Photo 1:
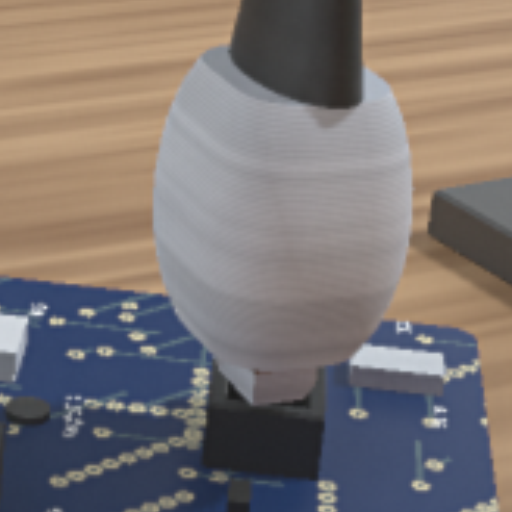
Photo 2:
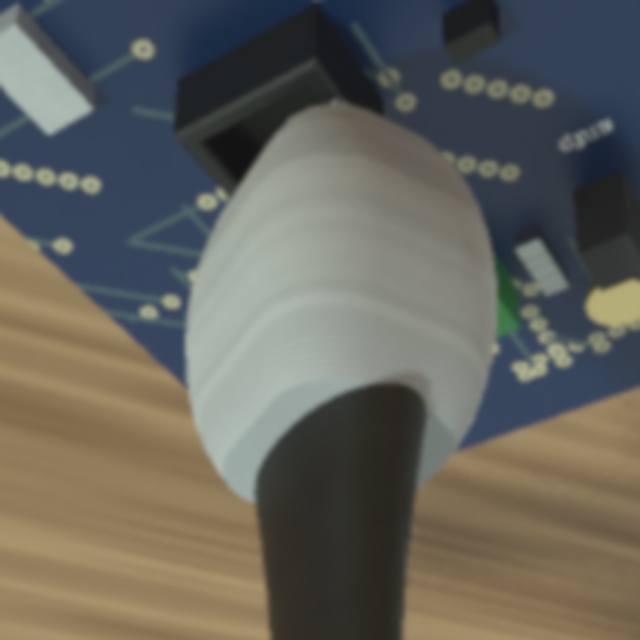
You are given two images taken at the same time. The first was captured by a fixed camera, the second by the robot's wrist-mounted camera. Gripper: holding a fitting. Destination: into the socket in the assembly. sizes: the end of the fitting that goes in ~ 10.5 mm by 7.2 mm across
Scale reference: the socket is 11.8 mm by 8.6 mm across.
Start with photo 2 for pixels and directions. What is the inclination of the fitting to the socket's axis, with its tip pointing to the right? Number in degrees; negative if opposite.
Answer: 0
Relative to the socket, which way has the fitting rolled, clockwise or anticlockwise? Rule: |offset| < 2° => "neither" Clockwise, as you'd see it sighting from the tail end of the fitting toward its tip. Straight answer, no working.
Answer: anticlockwise
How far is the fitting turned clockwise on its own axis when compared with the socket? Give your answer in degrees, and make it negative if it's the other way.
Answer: -28
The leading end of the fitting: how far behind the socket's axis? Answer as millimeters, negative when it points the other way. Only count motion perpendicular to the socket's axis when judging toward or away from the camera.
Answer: -2.6
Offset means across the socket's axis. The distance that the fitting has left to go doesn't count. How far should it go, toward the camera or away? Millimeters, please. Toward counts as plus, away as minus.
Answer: -2.6 mm
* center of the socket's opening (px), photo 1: (268, 377)
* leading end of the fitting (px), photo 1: (260, 384)
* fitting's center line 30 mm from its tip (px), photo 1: (289, 118)
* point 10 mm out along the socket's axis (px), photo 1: (278, 293)
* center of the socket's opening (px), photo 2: (279, 148)
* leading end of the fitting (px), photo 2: (339, 144)
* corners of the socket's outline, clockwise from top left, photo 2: (201, 143), (308, 87), (356, 153), (253, 203)
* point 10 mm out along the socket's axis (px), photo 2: (276, 229)
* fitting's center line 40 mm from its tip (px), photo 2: (336, 509)
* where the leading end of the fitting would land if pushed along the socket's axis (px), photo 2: (339, 127)
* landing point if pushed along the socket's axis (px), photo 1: (258, 402)
